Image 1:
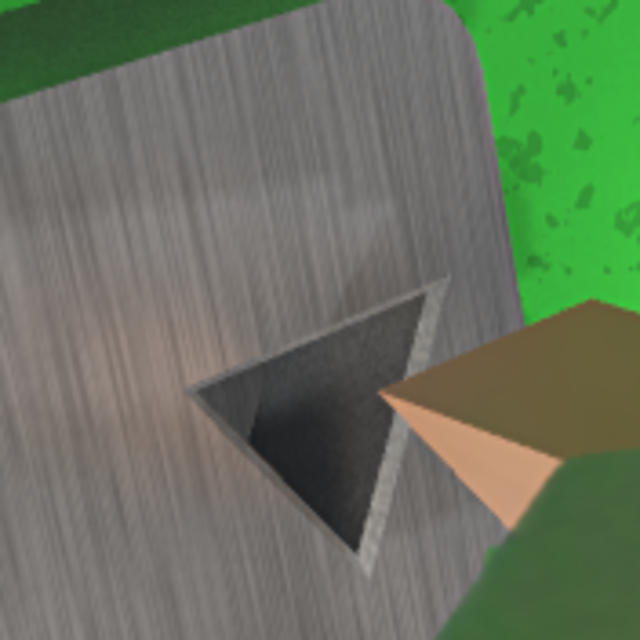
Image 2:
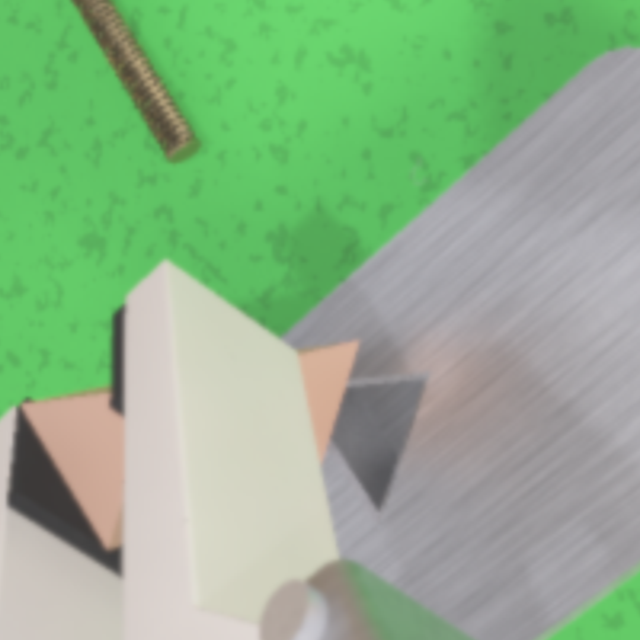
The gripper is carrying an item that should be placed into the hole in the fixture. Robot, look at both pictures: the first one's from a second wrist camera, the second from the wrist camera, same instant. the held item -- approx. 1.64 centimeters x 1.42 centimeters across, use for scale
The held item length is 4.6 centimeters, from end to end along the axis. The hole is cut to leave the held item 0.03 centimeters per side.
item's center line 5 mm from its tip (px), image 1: (548, 429)
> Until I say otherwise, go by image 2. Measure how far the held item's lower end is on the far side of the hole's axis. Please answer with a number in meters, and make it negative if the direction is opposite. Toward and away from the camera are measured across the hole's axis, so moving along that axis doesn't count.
0.002
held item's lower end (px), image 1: (500, 411)
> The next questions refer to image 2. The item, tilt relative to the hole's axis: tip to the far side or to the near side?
far side
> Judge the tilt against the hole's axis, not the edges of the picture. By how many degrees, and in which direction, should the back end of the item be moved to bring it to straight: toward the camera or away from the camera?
1.6°, away from the camera
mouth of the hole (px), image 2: (363, 428)
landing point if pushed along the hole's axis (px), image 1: (416, 386)
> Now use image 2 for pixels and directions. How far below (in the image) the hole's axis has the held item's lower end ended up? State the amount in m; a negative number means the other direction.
-0.006
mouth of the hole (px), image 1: (337, 415)
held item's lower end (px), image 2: (306, 388)
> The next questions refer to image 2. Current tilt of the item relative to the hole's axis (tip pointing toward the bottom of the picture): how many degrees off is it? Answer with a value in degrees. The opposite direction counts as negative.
-3.2
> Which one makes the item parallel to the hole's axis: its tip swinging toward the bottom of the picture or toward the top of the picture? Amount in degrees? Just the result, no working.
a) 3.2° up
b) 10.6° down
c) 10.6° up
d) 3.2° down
d
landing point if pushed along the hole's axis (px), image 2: (338, 383)
